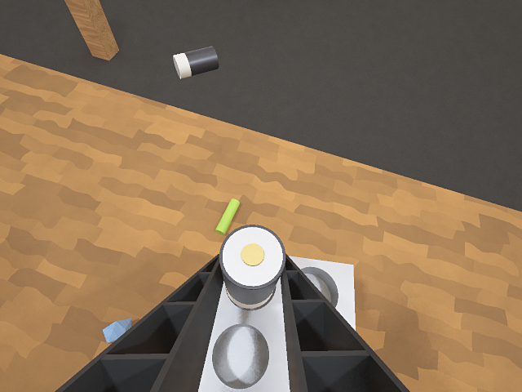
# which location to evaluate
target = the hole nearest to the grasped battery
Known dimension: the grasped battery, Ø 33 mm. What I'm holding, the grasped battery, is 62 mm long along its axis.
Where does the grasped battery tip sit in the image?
[249, 282]
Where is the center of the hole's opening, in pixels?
[250, 283]
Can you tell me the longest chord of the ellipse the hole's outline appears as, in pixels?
52
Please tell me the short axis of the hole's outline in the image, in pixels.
51
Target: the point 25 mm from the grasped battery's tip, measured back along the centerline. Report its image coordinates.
[250, 273]
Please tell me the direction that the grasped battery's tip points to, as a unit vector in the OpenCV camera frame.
[-0.06, 0.49, 0.87]
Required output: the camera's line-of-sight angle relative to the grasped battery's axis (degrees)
12.3
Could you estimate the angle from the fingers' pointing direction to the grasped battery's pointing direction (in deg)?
41.5
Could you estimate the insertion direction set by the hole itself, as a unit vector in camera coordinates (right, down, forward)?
[-0.06, 0.49, 0.87]
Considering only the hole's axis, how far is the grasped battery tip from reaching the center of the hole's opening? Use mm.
Unclear from nearly end-on: about 0 to 12 mm. A look from the side would settle it.
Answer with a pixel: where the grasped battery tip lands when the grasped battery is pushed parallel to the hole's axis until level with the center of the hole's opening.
[249, 285]
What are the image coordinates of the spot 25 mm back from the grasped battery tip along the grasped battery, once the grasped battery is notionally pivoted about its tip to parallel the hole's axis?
[250, 273]
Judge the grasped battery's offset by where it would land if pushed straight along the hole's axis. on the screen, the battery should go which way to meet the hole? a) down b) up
b
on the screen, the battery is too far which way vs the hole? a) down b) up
a
